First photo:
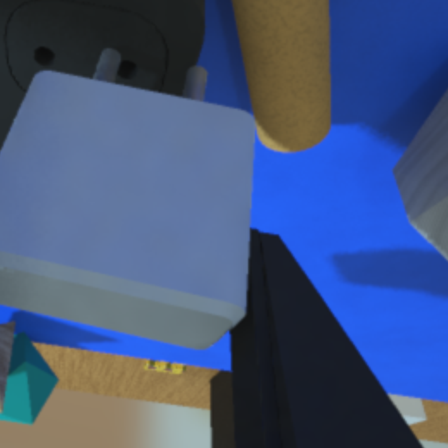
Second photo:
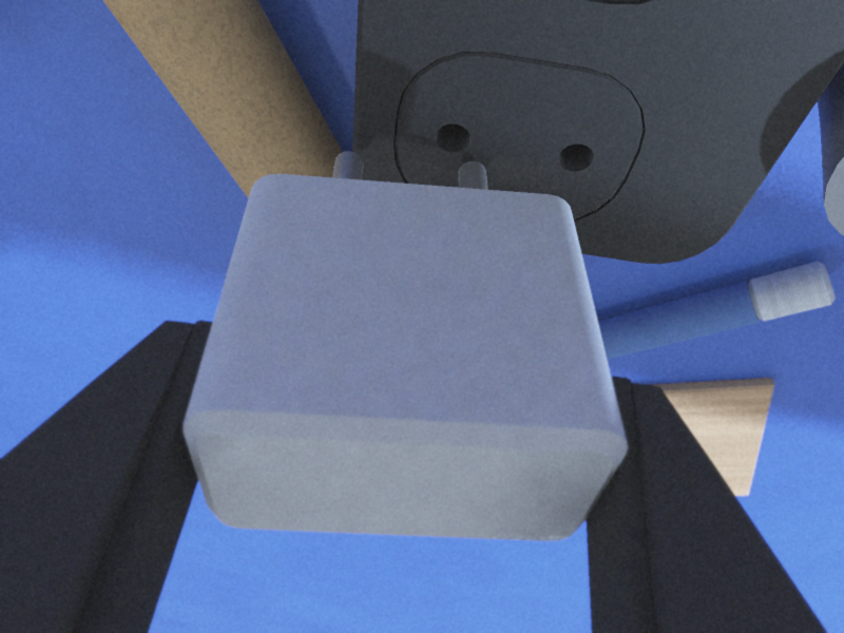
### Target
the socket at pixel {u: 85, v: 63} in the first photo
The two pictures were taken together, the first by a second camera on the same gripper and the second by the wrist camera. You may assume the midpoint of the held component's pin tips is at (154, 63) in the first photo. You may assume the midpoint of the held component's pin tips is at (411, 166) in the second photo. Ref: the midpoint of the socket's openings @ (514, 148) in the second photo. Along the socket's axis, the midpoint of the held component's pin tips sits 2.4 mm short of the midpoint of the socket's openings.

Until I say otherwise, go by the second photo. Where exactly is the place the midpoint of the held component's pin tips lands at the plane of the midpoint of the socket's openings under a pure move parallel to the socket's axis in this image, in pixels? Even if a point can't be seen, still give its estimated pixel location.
(412, 156)
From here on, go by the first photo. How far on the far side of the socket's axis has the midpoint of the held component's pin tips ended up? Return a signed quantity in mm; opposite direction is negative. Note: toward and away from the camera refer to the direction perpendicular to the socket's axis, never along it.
-5
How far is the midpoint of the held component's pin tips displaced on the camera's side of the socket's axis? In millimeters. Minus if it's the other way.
+5
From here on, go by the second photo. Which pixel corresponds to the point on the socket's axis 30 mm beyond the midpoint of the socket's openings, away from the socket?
(510, 299)
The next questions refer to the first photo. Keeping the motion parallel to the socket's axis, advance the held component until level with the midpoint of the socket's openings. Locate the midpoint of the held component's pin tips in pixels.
(154, 57)
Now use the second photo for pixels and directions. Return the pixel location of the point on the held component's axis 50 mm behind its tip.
(404, 446)
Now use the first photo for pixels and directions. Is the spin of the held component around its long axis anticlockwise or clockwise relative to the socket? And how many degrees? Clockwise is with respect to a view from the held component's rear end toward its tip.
Anticlockwise, 1°
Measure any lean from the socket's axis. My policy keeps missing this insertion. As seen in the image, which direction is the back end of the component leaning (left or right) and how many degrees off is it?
Left, 5 degrees
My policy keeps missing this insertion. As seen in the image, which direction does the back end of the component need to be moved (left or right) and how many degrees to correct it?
Right, 5 degrees
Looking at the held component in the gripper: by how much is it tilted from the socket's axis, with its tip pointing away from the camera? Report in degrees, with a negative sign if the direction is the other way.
-5
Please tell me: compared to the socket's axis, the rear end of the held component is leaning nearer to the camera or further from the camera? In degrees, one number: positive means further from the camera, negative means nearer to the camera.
+5
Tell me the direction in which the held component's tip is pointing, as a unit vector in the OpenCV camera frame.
[0.20, -0.82, 0.54]
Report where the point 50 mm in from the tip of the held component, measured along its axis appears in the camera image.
(103, 276)
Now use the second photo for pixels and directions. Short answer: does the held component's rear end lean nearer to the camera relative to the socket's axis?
Yes
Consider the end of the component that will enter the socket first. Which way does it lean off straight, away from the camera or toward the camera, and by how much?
Away from the camera, 5°
